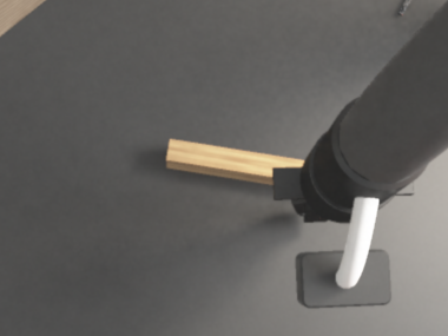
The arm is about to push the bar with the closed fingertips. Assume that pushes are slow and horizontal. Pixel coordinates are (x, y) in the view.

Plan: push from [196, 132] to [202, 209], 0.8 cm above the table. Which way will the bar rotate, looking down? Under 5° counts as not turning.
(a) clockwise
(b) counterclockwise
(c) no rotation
b
